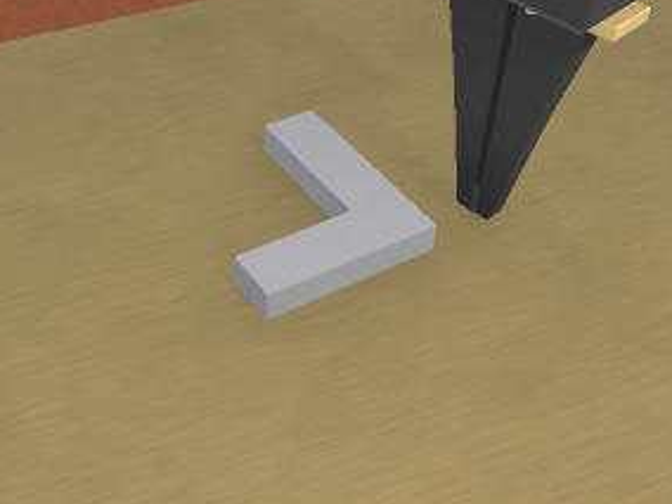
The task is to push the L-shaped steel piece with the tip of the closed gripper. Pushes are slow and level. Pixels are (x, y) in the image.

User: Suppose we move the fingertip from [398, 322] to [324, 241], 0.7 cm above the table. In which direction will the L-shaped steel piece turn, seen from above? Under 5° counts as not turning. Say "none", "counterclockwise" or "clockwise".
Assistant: clockwise
